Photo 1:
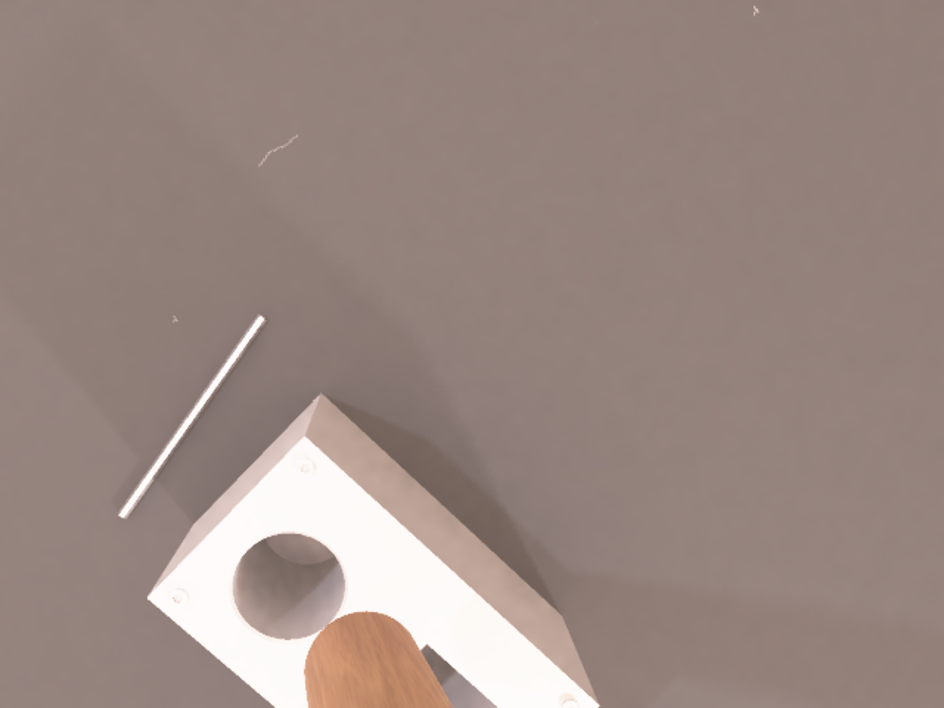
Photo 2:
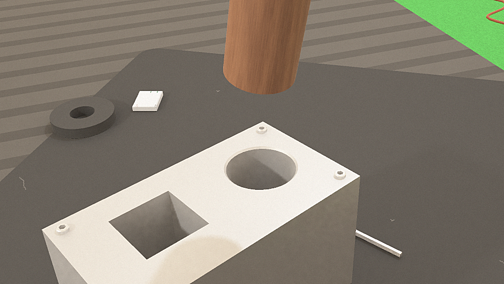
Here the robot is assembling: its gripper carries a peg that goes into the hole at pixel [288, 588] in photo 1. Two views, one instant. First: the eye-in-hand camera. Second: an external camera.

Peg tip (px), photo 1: (363,669)
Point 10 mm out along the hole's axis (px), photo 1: (284,603)
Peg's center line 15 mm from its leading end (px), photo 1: (370,692)
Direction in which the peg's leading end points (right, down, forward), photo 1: [-0.20, 0.02, 0.98]
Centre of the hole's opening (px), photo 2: (260,166)
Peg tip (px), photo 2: (259,72)
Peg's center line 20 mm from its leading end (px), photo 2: (267,17)
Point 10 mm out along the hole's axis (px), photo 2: (260,146)
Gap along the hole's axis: 52.0 mm
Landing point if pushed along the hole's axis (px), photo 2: (263,198)
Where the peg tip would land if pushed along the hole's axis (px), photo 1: (369,576)
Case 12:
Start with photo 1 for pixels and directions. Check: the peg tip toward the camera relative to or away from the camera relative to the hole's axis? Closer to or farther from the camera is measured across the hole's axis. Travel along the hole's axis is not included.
Toward
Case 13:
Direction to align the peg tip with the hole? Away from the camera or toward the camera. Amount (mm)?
Away, 6.0 mm
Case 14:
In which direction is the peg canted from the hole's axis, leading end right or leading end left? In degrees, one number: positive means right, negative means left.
-6
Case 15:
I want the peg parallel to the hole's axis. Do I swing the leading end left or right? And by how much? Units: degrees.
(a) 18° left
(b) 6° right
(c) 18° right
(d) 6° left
b
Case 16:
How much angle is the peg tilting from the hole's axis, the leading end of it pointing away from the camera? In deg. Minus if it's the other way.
10
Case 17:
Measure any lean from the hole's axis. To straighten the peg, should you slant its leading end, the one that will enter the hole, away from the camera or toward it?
toward
